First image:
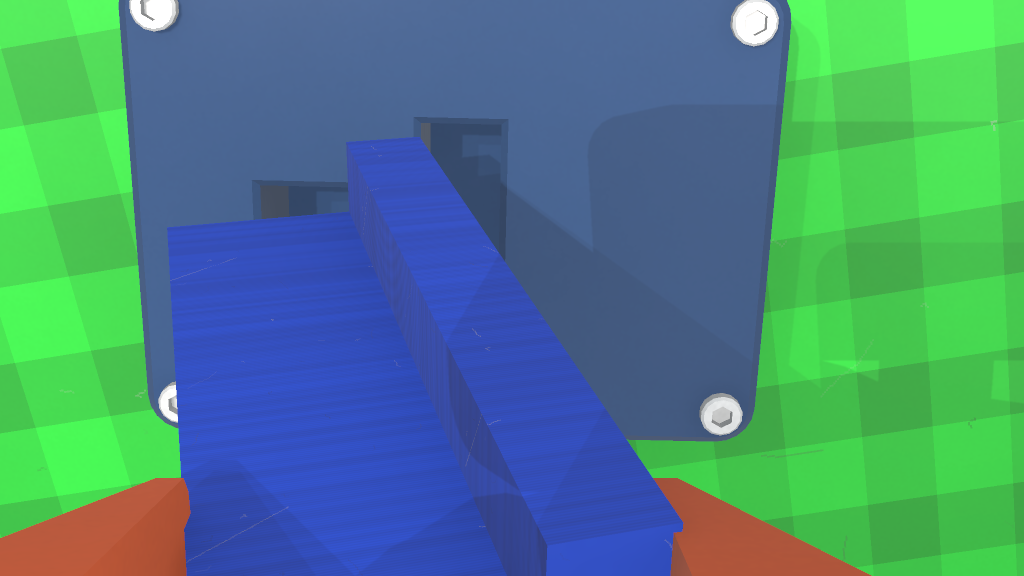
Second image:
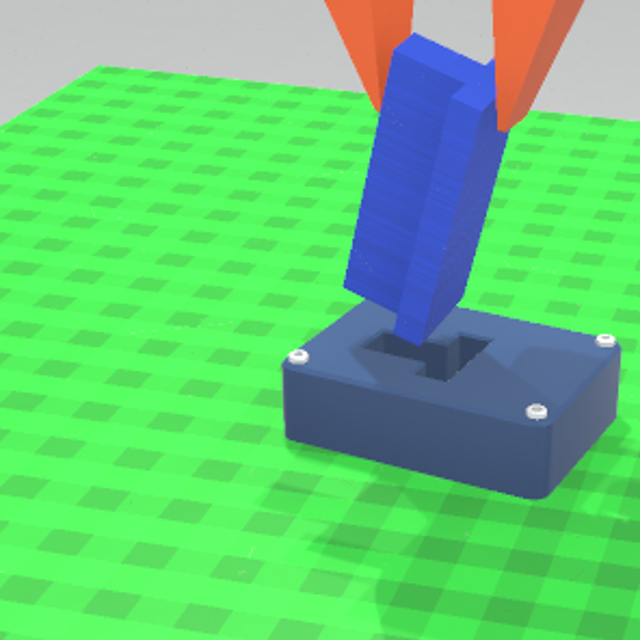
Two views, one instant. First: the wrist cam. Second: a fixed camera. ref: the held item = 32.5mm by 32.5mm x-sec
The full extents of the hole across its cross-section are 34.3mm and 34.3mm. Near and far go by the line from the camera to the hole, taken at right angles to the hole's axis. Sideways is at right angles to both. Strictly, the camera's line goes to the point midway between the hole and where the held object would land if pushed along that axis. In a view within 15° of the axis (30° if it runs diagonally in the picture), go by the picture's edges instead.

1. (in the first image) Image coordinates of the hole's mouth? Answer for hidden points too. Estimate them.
(380, 241)
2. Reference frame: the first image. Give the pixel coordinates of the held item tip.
(300, 263)
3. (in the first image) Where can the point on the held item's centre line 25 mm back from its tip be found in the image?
(327, 352)
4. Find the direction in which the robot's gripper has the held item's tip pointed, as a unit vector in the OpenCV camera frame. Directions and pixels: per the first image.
[-0.28, -0.42, 0.86]
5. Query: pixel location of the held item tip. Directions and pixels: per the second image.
(397, 299)
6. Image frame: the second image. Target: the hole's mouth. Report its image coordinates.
(420, 348)
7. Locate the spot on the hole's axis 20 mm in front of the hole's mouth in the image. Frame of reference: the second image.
(421, 289)
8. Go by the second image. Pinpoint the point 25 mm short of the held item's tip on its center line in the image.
(412, 234)
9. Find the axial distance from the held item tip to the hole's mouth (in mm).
14.7 mm
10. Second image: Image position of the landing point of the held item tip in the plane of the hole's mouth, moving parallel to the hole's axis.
(397, 342)
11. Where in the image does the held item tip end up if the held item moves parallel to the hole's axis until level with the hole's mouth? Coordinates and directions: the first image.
(318, 234)
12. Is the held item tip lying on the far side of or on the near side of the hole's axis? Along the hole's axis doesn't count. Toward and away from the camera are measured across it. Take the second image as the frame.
far side
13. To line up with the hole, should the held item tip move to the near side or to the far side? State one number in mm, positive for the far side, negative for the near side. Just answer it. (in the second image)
-4.7
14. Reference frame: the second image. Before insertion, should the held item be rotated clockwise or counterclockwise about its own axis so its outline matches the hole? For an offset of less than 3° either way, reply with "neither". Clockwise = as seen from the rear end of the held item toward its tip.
neither
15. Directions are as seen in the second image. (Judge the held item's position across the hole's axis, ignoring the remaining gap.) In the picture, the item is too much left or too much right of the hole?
Too much left
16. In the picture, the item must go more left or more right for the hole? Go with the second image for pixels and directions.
More right
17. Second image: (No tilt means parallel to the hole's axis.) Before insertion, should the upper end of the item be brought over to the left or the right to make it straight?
left
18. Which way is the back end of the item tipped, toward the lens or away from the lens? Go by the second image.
Toward the lens
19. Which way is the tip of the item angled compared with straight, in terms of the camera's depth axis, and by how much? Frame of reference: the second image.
Away from the camera, 15°
